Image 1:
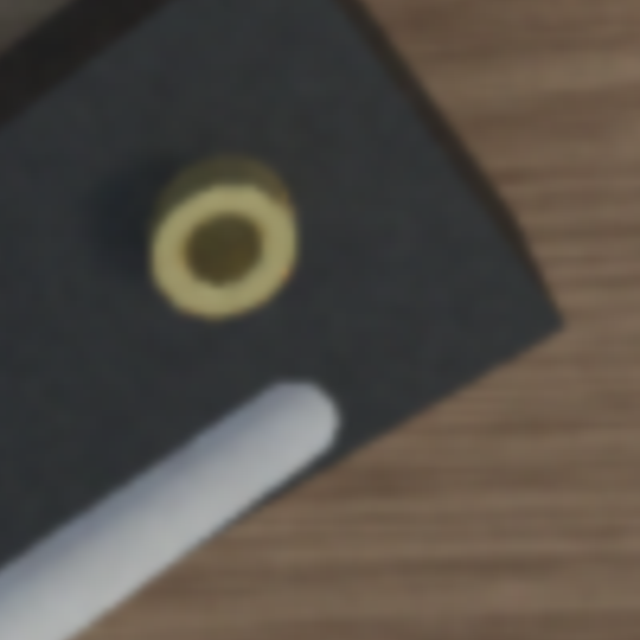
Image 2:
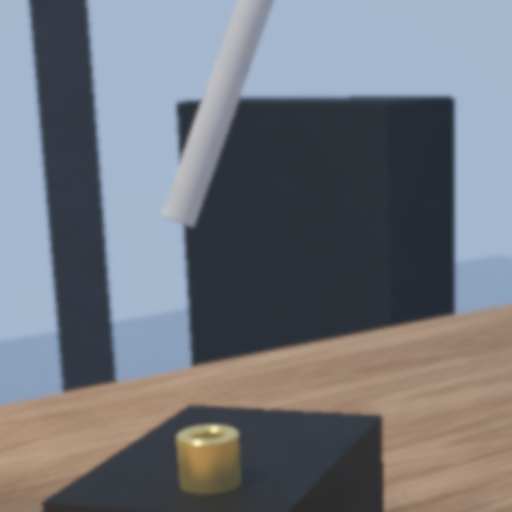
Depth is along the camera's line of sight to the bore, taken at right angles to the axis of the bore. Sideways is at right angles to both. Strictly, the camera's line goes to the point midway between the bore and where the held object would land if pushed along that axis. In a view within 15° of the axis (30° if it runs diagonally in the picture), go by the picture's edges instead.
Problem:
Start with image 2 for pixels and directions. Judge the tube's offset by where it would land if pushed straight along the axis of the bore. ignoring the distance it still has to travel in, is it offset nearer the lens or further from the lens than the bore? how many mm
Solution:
nearer the lens, 2 mm
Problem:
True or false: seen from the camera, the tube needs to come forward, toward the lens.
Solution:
False
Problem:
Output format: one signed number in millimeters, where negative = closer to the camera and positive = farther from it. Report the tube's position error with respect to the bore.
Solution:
-2
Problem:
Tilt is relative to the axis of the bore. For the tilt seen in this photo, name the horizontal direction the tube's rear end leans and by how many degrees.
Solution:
Right, 23.2°
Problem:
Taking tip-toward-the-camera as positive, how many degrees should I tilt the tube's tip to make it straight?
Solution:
-9.0 degrees
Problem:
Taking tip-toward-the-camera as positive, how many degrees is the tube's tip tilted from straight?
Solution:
9.0 degrees
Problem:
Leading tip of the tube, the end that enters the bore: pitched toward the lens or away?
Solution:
Toward the lens
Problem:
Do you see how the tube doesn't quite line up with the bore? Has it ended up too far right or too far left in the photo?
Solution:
It's ended up too far left.
